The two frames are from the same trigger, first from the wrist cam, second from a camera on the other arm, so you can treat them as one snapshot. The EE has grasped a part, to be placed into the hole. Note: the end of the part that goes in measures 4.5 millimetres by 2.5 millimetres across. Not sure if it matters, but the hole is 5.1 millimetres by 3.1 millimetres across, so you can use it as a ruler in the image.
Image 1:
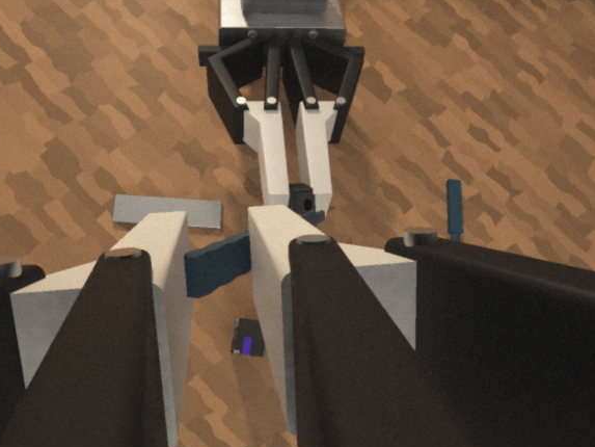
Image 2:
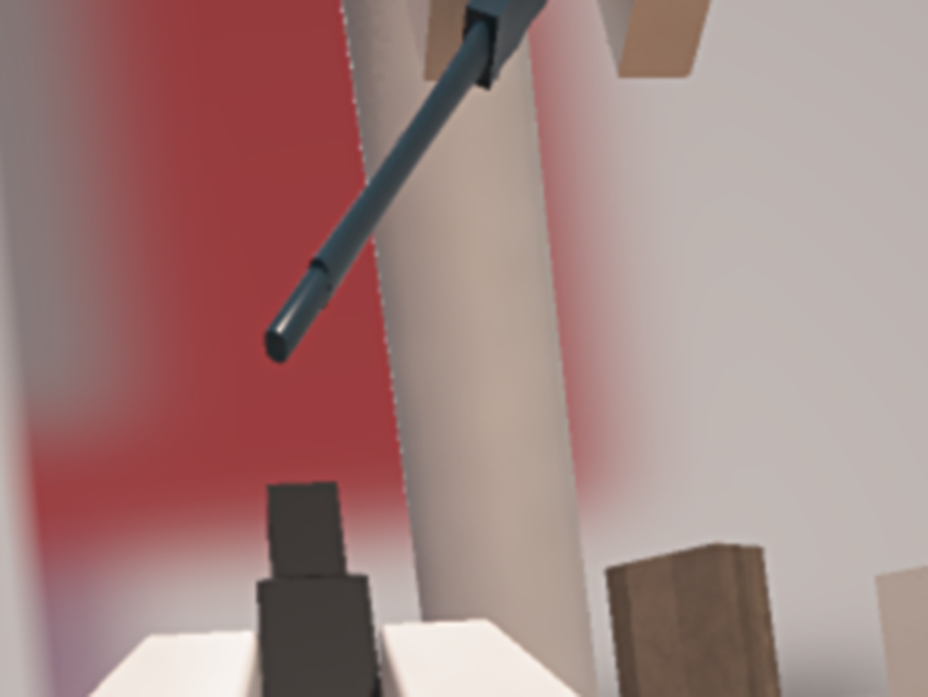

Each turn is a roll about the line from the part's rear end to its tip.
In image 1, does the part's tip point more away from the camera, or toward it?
Away
